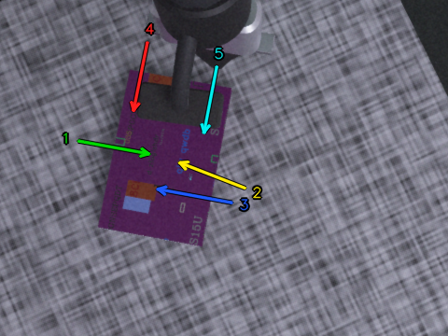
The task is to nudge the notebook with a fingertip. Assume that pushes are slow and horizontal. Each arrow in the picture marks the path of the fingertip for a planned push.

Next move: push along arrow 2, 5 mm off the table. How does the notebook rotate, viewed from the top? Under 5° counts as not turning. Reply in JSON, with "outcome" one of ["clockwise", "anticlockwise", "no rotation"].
{"outcome": "no rotation"}

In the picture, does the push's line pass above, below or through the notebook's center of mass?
Through it

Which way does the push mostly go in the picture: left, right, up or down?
left

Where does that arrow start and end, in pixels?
From (244, 188) to (179, 162)
